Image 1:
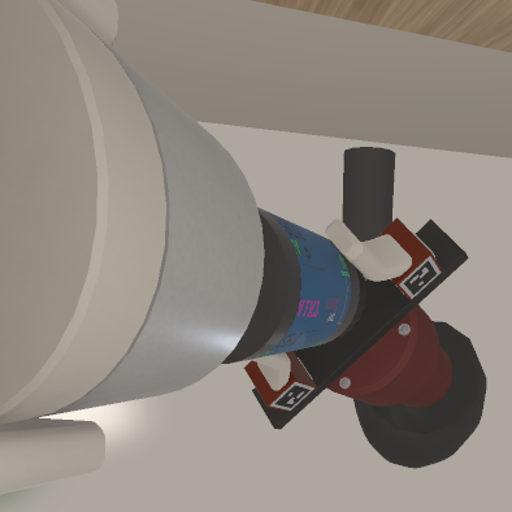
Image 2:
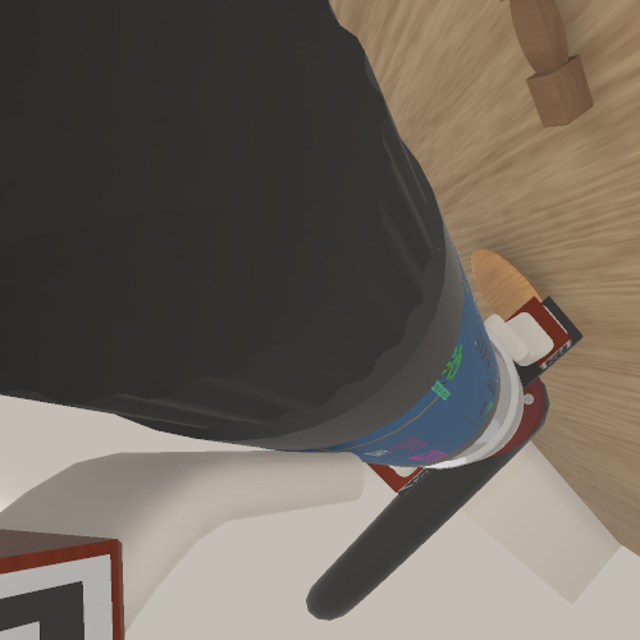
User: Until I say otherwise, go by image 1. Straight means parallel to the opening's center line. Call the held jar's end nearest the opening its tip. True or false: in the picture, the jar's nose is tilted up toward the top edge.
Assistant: False
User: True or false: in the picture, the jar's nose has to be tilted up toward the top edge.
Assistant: True
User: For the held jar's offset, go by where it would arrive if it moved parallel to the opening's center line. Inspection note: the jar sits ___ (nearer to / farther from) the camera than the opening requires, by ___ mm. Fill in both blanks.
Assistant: Farther from, 2.6 mm
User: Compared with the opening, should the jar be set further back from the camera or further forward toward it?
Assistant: Further forward
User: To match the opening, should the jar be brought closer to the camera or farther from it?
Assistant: Closer
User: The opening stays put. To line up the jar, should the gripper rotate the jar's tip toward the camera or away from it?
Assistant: Rotate the tip 3° toward the camera.
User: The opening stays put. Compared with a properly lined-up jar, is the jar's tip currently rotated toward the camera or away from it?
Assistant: The tip is rotated 3° away from the camera.
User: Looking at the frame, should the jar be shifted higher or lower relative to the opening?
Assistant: Higher
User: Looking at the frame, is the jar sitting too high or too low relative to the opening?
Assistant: Too low
